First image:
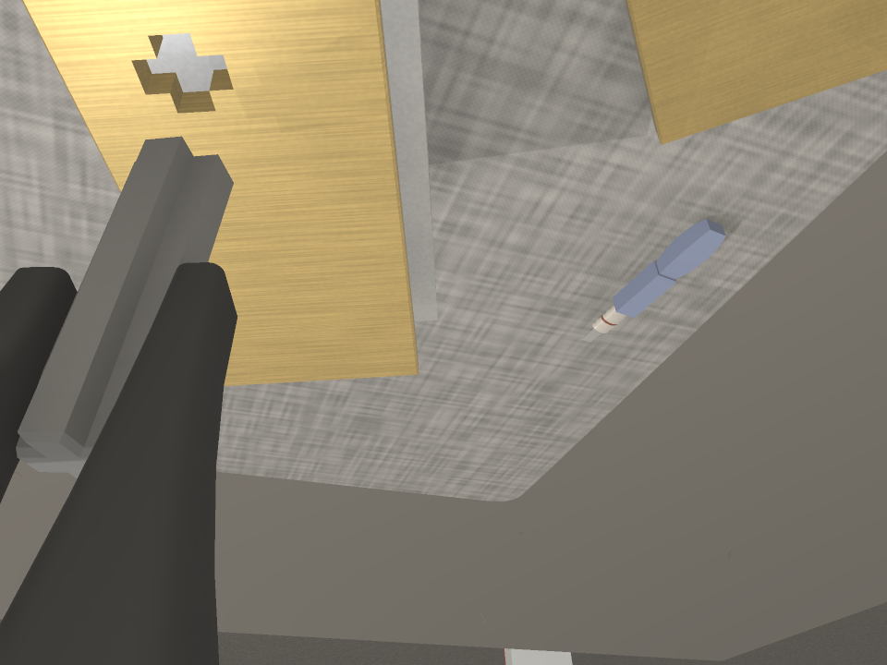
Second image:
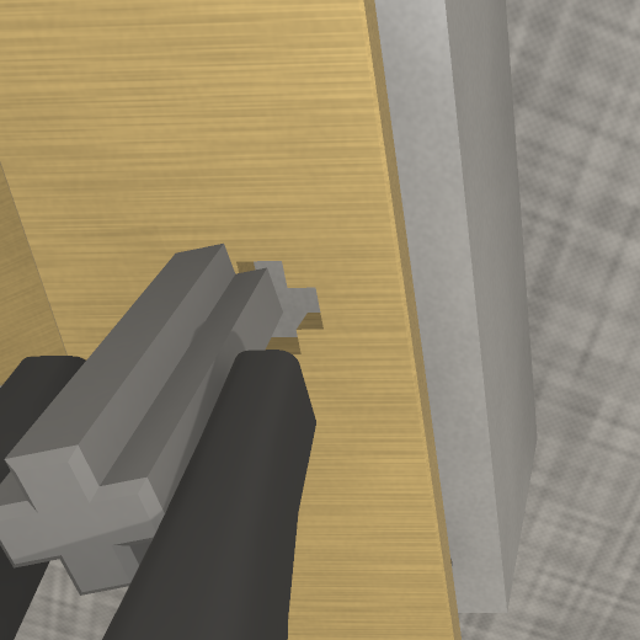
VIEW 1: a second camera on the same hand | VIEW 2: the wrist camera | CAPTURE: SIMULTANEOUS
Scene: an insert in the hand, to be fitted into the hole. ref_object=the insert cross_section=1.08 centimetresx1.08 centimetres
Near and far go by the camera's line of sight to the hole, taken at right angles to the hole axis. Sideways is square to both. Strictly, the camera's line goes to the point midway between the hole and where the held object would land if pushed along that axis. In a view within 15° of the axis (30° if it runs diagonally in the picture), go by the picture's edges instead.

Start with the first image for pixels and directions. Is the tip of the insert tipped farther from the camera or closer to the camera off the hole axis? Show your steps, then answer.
Tip at [186, 168]
30 mm back along its center line: [104, 383]
If it were straight, that would be at [138, 377]
The difference has a component of 14.3 px farther from the camera
At about 5.27 px/mm, that's 14.3 / 5.27 = 2.7 mm
Its rear end leans asin(2.7 / 30) = 5° that way, so its tip points closer to the camera
Final answer: Closer
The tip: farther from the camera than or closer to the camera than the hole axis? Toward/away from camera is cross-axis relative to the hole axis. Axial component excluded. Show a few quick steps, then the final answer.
The first image: tip at [186, 168], hole at [183, 75]
The second image: tip at [222, 298], hole at [269, 309]
Let g be the gap along the axis, d the offset away from the first image's camera, and s the offset to the right in the first image
s ≈ 2.8 mm
In the first image it looks 10.3 mm out along the axis: 0.61 g + 0.79 d - 0.02 s = 10.3
In the second image it looks 1.8 mm out along the axis: 0.53 g - 0.82 d + 0.23 s = 1.8
Solving: g = 10.2 mm, d = 5.2 mm
Final answer: Farther
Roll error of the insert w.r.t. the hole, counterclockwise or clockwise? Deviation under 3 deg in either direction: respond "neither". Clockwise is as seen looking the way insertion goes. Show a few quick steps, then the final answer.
Across its tip, its midline runs from [150, 171] to [222, 165]
Matched to the hole, that would run from [148, 167] to [224, 169]
So it's rolled about 8° counterclockwise
Final answer: Counterclockwise
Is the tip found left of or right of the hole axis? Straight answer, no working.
Right
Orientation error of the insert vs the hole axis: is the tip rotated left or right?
Right
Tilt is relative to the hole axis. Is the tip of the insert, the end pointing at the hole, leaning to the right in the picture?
Yes
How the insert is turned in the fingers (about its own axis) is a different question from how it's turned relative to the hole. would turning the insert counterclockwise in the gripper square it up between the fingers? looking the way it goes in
no
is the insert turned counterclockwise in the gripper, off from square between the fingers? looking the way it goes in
yes
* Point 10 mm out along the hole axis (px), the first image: [169, 127]
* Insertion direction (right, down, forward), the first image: [-0.04, -0.80, 0.59]
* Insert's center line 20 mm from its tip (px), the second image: [161, 393]
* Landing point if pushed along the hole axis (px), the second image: [257, 258]
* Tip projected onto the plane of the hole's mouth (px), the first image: [198, 114]
